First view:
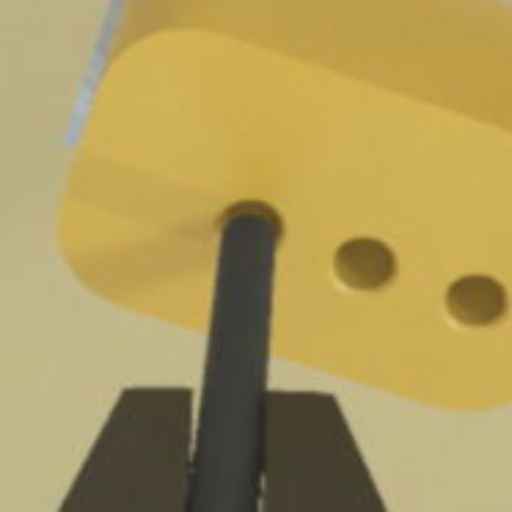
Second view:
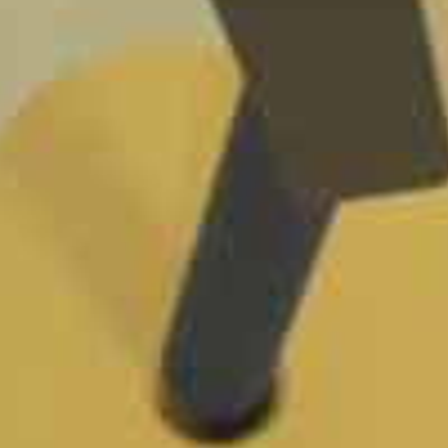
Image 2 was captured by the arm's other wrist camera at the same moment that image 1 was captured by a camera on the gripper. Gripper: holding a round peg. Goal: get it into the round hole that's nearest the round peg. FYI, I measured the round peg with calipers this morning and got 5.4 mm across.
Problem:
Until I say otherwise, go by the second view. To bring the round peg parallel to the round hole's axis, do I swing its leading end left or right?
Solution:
right
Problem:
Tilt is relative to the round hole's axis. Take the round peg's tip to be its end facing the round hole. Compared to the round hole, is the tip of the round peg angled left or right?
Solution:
Left.
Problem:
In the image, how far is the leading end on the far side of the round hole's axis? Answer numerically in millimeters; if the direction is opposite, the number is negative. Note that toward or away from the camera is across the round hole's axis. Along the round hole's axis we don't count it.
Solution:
0.0
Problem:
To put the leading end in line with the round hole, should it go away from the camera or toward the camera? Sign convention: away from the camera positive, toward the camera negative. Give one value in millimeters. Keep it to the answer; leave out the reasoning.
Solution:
0.0
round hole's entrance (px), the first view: (250, 230)
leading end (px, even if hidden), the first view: (248, 238)
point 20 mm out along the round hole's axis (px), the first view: (232, 343)
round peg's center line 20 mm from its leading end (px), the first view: (240, 326)
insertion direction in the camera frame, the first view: [0.04, -0.46, 0.89]
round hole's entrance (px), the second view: (214, 382)
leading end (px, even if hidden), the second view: (215, 368)
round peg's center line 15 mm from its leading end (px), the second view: (259, 238)
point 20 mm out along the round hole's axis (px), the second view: (208, 200)
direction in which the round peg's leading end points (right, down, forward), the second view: [-0.09, 0.43, 0.90]
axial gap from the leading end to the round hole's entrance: 1.7 mm
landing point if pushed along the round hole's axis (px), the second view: (215, 382)
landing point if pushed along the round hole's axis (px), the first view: (249, 229)
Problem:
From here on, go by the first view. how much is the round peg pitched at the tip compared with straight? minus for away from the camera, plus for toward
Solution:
-8°
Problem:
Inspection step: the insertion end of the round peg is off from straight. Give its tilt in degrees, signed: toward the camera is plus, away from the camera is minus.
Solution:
-8°
